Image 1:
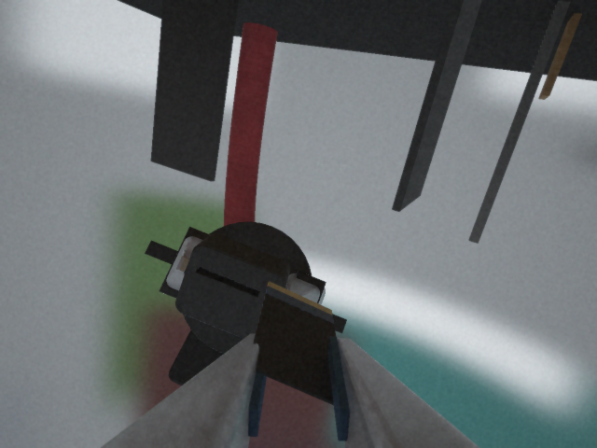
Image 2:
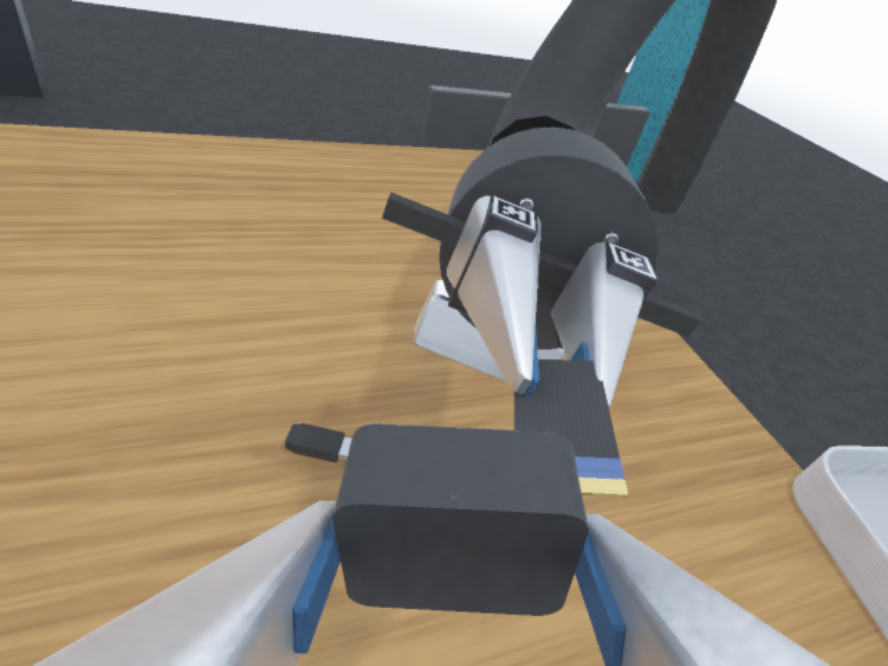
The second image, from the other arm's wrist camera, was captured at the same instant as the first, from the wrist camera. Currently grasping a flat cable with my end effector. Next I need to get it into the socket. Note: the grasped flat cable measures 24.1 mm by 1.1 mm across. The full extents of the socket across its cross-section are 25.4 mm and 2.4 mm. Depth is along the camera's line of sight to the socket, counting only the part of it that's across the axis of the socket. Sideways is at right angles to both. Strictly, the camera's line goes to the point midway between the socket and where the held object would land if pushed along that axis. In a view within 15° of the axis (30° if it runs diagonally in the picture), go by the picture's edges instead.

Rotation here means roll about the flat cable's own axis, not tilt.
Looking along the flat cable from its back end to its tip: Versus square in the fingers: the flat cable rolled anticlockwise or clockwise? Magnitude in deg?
clockwise, 23.1°
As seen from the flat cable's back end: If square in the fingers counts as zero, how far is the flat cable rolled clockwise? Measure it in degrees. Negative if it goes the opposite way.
23.1
